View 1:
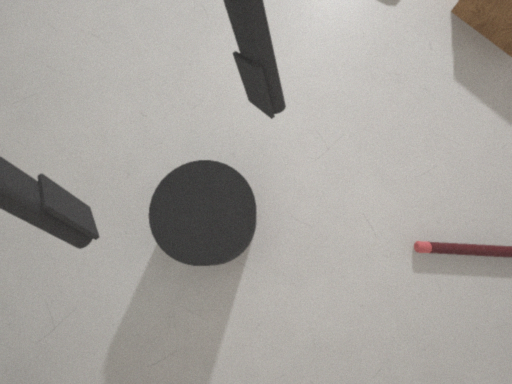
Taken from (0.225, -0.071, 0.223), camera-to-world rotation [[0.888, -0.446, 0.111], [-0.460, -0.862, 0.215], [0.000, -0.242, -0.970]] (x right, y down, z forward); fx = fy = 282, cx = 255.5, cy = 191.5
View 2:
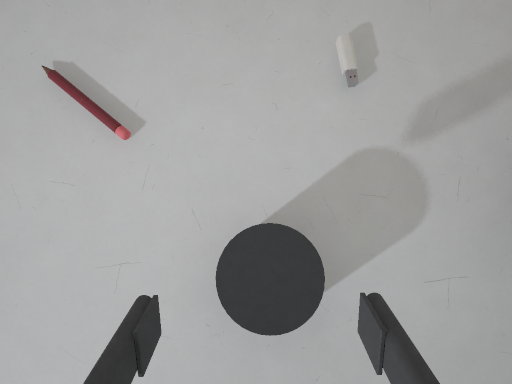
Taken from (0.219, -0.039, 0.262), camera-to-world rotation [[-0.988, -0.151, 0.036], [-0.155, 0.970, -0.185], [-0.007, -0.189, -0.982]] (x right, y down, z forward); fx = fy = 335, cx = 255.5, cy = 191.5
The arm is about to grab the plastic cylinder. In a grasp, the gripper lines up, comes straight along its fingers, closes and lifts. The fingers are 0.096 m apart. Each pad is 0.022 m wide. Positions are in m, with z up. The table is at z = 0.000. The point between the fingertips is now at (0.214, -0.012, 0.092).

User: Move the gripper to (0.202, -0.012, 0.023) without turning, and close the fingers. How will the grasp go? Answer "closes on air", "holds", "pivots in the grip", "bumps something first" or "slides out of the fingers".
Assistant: holds

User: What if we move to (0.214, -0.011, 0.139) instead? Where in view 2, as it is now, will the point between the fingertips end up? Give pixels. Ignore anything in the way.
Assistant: (259, 338)

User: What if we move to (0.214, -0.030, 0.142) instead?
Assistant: (267, 283)
